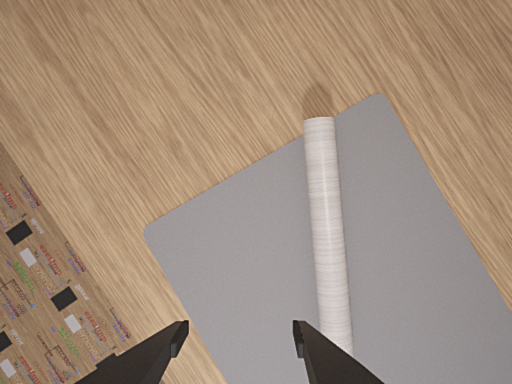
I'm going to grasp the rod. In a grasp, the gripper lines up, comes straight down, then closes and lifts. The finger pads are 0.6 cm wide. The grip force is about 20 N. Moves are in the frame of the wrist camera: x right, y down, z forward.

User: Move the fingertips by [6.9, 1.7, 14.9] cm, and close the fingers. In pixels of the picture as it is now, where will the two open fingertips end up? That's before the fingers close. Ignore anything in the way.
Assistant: [300, 279] and [353, 279]

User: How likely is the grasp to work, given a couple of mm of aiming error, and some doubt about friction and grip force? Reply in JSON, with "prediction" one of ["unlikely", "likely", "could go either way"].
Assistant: {"prediction": "likely"}

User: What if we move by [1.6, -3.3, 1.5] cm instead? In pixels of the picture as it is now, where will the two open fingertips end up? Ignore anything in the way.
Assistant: [227, 246] and [321, 246]

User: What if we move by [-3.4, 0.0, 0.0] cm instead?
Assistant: [113, 326] and [216, 326]
